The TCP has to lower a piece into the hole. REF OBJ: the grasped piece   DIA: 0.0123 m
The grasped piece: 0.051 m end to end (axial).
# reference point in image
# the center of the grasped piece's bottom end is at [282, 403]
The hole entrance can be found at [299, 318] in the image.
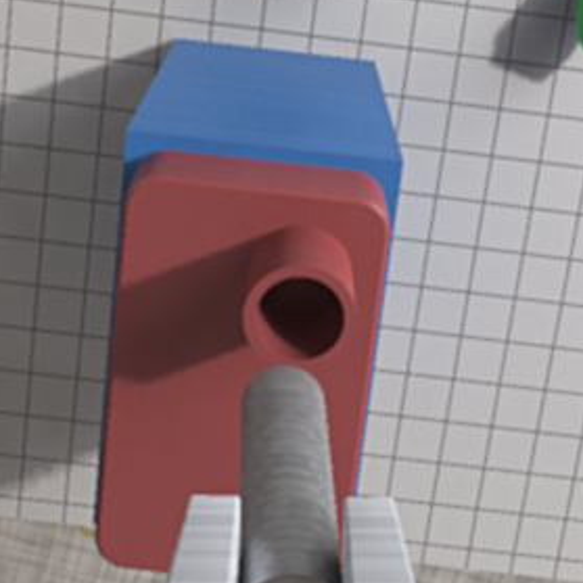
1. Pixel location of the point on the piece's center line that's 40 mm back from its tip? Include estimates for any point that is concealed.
[289, 563]
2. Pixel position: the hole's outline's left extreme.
[254, 318]
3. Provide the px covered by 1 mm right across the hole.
5.8
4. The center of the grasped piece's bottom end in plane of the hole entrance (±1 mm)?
No
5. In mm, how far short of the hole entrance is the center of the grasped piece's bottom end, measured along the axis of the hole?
33 mm
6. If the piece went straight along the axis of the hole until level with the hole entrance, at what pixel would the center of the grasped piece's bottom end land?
[285, 318]
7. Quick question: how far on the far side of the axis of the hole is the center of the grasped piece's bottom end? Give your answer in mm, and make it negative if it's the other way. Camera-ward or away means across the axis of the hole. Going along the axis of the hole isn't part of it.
0
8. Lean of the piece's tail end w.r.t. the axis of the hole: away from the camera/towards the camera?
Away
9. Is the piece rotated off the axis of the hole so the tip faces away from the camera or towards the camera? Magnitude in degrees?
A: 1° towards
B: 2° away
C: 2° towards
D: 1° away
C
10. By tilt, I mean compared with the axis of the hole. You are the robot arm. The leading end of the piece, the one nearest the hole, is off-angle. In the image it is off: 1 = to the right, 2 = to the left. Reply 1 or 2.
2
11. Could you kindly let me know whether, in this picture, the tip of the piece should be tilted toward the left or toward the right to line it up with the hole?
The tip should be tilted toward the right.
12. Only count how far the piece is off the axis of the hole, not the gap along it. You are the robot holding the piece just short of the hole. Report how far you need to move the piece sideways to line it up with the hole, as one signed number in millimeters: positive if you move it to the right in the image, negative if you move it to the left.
+2 mm
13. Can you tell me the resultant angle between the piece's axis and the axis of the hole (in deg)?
3°
